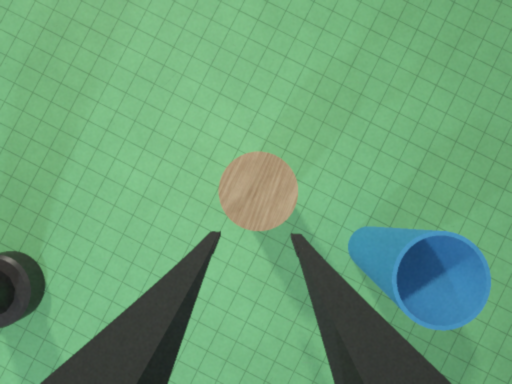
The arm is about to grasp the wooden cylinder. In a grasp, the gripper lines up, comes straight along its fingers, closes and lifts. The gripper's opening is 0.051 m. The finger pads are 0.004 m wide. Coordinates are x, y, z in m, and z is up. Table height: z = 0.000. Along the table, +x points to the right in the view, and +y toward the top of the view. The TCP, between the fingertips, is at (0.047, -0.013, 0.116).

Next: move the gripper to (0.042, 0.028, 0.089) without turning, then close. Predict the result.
A finger hits the wooden cylinder on the way in.

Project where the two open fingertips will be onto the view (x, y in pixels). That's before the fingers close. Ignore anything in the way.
(220, 180) and (279, 181)
